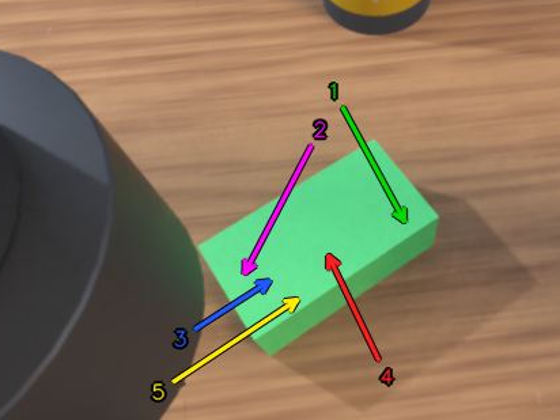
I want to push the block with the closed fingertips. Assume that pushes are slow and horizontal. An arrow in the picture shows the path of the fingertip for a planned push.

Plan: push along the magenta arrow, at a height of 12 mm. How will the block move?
It slides, and turns counterclockwise by about 20° (seen from above).
